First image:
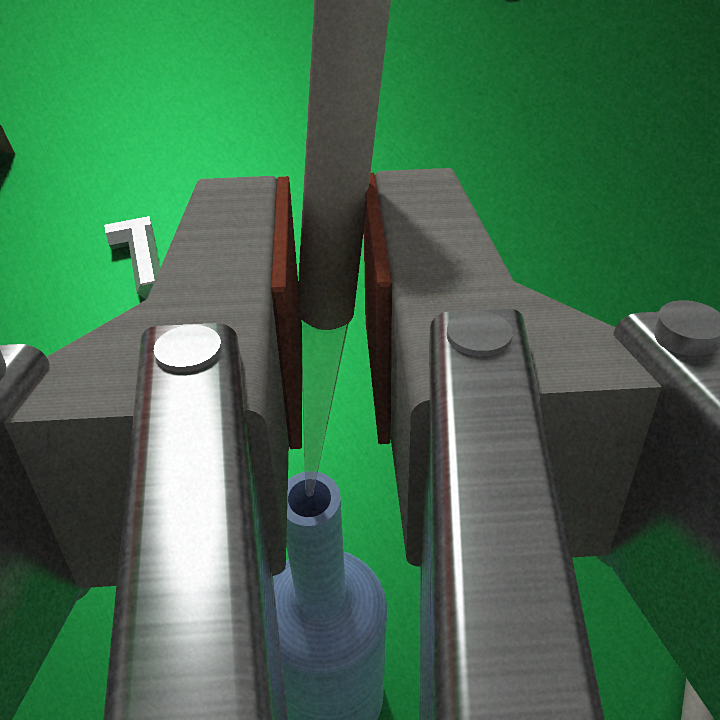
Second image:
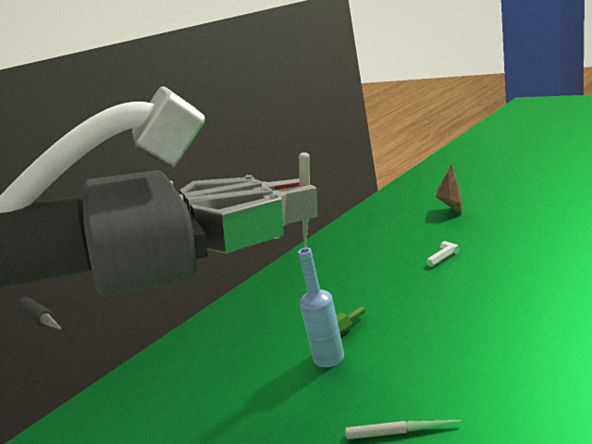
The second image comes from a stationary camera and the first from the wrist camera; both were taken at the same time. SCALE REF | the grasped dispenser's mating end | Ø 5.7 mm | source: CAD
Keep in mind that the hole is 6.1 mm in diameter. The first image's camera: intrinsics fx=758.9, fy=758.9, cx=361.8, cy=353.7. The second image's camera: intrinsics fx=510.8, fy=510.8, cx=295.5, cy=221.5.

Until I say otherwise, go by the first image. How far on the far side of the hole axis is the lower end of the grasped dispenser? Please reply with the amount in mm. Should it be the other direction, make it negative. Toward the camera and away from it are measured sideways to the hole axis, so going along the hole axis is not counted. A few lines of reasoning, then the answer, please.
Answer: The first image: leading end at [309, 493], hole at [309, 497]
The second image: leading end at [305, 250], hole at [304, 250]
Let g be the gap along the axis, d the offset away from the first image's camera, and s the offset to the right in the first image
s ≈ 0.1 mm
In the first image it looks 0.6 mm out along the axis: 0.5 g + 0.87 d = 0.6
In the second image it looks 0.3 mm out along the axis: 0.9 g + 0.17 d - 0.41 s = 0.3
Solving: g = 0.3 mm, d = 0.5 mm
=> 0.5
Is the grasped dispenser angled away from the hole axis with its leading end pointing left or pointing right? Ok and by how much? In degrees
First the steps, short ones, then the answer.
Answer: Leading end at [309, 493]
50 mm back along its center line: [337, 172]
If it were straight, that would be at [276, 217]
The difference has a component of 67.7 px right
At about 10.41 px/mm, that's 67.7 / 10.41 = 6.5 mm
Its back end leans asin(6.5 / 50) = 7° that way, so its leading end points left
=> left, 7°
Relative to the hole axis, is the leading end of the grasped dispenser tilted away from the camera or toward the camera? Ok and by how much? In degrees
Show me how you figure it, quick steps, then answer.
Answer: If it were straight, the grasped dispenser would be seen about 30° from end-on
It's seen about 39° from end-on
Its back end leans 39 - 30 = 9° away from the camera, so its leading end points toward the camera
=> toward, 9°
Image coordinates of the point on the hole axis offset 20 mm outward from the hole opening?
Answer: [299, 415]
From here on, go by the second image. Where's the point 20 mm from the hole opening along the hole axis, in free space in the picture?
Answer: [298, 224]
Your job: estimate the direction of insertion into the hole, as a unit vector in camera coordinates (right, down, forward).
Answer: [0.20, 0.90, 0.39]
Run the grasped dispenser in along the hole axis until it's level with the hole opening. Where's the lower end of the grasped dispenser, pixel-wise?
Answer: [305, 250]
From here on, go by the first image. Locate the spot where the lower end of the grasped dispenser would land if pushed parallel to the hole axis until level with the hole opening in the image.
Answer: [309, 494]
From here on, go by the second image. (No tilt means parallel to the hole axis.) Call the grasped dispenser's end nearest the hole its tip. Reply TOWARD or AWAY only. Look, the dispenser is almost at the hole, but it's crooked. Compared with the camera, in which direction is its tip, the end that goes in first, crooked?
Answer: AWAY
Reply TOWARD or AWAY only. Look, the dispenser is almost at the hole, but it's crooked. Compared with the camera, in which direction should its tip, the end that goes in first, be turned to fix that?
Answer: TOWARD
